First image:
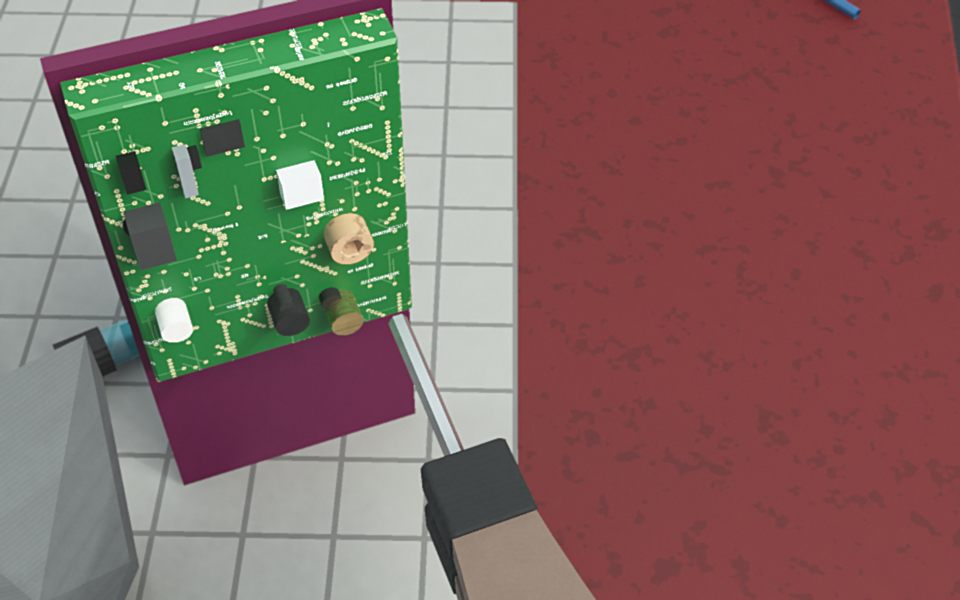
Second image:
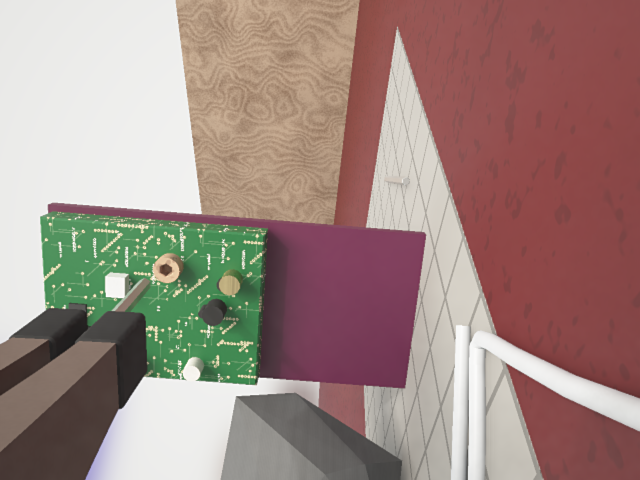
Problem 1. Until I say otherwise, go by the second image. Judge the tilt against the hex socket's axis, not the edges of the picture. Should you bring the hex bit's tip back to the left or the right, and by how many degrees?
The right, 2°
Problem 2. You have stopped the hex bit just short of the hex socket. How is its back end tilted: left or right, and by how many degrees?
Right, 2°
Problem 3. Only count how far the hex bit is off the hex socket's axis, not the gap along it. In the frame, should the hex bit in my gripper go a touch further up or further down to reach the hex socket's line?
down
